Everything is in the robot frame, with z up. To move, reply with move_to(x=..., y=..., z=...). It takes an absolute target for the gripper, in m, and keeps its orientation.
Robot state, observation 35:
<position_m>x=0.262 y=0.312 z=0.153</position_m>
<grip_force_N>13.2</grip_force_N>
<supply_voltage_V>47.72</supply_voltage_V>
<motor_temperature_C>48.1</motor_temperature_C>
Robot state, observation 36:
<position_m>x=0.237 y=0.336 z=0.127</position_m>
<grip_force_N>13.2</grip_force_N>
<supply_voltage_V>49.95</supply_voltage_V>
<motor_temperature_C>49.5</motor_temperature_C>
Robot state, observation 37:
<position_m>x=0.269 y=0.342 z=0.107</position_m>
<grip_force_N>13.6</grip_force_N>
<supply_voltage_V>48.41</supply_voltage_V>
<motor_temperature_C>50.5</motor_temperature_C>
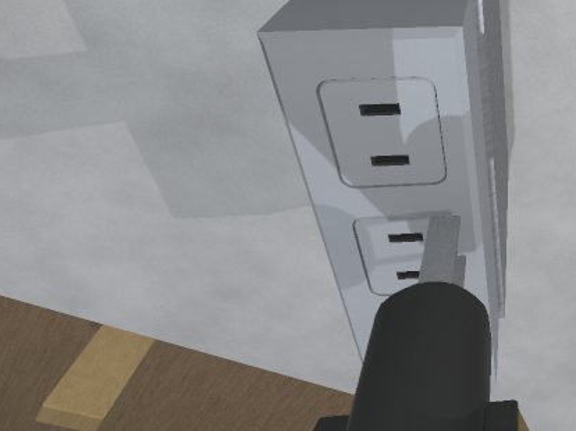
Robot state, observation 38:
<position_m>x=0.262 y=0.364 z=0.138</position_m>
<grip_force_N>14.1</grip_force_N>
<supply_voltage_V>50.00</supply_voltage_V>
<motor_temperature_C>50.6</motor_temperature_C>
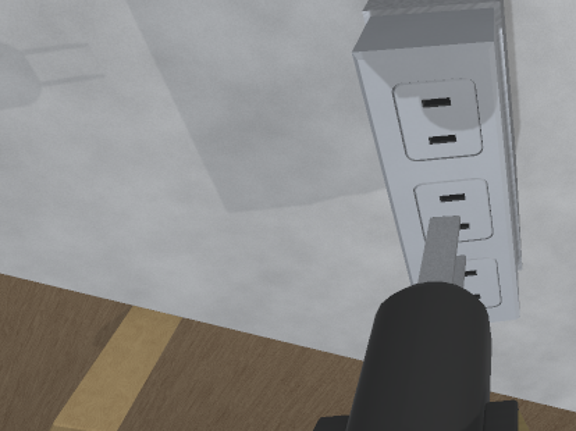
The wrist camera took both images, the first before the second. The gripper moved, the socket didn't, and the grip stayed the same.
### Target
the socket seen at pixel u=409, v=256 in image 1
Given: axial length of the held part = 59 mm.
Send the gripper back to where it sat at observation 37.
move_to(x=0.269, y=0.342, z=0.107)

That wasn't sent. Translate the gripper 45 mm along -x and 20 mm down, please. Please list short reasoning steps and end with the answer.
Now at x=0.262 y=0.364 z=0.138
Move by x=-0.045 y=0.000 z=-0.020
x: 0.262 - 0.045 = 0.217
y: 0.364 + 0.000 = 0.364
z: 0.138 - 0.020 = 0.118
So: move_to(x=0.217, y=0.364, z=0.118)
